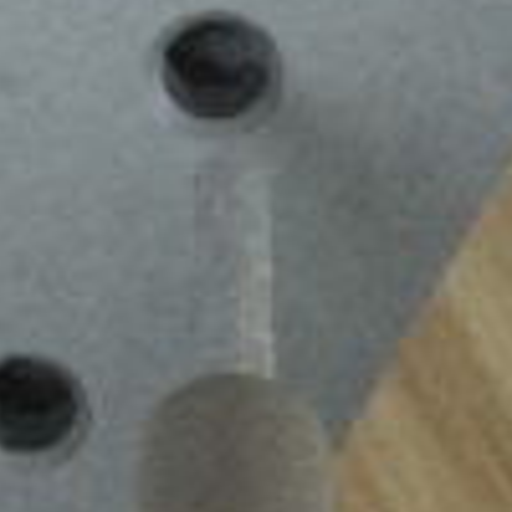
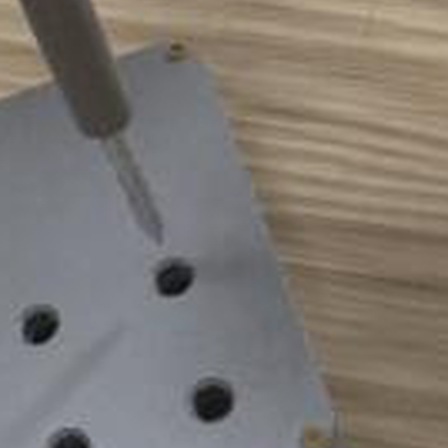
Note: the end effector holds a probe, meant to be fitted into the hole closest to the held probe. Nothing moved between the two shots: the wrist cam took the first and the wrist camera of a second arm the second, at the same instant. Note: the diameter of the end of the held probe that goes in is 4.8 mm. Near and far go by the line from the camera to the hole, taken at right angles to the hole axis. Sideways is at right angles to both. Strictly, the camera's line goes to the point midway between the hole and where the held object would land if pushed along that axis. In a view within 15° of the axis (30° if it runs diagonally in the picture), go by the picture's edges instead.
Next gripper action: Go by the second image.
It's lined up and straight, so push it straight in.
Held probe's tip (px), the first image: (228, 144)
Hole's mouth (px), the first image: (214, 76)
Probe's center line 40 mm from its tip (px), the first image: (232, 457)
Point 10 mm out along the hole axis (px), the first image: (214, 136)
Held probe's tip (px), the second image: (160, 242)
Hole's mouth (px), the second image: (171, 277)
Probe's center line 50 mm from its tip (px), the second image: (88, 77)
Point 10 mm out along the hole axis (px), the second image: (159, 251)
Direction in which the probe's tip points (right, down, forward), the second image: [0.05, 0.54, 0.84]
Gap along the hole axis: 11.7 mm
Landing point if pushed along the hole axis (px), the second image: (174, 273)
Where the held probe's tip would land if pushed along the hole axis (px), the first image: (227, 73)
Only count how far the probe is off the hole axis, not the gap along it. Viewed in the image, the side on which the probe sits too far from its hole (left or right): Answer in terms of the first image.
Right
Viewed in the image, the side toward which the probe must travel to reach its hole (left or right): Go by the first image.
Left
